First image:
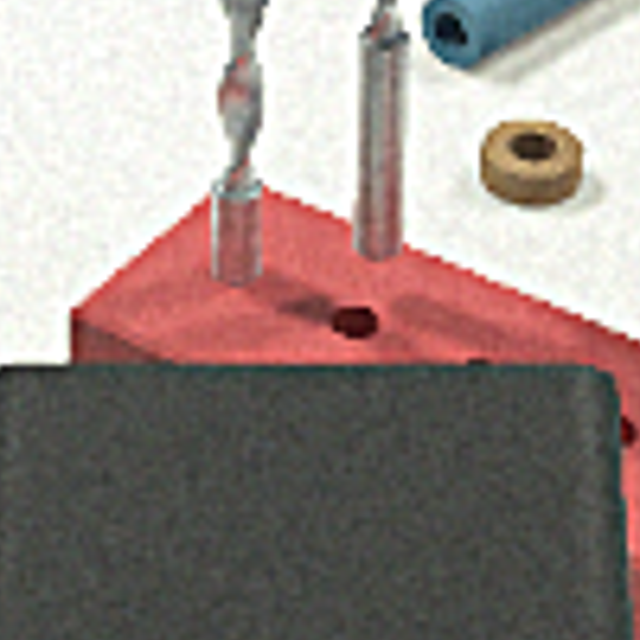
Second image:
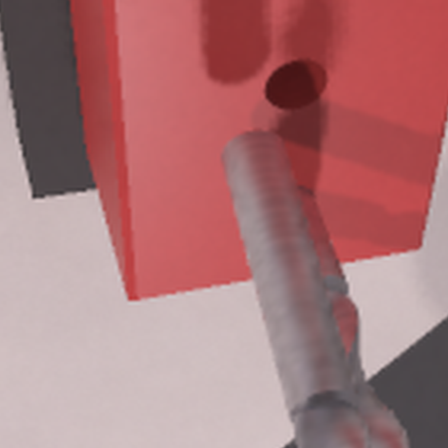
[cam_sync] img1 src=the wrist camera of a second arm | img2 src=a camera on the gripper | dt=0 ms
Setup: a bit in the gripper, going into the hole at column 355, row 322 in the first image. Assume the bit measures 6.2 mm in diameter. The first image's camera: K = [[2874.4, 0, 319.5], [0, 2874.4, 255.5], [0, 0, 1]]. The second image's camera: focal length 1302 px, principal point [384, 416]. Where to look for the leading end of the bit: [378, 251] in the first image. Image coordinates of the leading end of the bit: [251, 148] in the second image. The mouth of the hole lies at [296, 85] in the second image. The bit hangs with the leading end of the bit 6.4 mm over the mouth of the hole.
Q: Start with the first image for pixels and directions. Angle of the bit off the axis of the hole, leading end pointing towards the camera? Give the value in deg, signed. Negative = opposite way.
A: 4.0
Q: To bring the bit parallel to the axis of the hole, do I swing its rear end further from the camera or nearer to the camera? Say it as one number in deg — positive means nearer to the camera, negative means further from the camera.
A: 4.0
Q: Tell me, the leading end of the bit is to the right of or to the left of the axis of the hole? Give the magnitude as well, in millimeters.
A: Right, 2 mm
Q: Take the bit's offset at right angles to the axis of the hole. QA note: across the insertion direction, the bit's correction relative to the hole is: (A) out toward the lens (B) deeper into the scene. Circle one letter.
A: A
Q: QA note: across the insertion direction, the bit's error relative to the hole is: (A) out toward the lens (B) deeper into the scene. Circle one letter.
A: B
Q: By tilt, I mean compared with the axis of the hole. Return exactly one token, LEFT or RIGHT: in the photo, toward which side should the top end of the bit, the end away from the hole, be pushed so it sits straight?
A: RIGHT
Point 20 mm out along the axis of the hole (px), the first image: [363, 185]
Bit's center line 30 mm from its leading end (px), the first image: [384, 29]
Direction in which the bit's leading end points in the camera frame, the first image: [-0.01, 0.84, 0.55]
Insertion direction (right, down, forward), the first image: [-0.04, 0.80, 0.60]
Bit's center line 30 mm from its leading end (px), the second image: [327, 419]
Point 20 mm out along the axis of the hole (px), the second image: [357, 237]
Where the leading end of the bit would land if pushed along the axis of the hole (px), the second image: [234, 101]
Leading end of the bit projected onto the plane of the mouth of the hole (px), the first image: [375, 293]
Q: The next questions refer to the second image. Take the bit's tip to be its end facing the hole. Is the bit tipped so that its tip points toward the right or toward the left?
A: Its tip points toward the right.
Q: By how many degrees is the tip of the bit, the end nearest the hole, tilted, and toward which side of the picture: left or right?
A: 3.5° to the right
